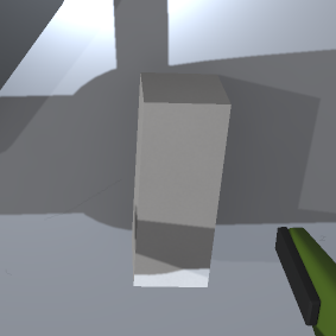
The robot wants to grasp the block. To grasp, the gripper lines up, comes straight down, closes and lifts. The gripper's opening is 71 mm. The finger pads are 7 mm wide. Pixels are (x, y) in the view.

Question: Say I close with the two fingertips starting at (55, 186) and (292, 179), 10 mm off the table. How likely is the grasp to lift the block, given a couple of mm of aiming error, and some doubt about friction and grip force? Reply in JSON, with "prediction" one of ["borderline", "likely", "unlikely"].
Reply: {"prediction": "likely"}
